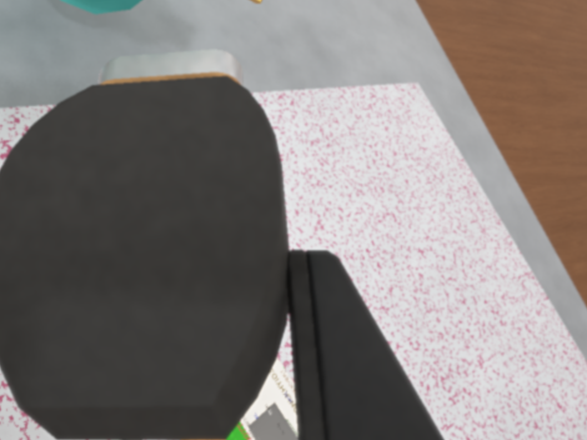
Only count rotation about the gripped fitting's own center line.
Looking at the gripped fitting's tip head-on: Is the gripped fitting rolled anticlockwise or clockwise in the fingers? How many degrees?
Clockwise, 7°
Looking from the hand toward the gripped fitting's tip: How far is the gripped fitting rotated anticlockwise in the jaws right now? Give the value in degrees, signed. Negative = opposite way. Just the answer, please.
7
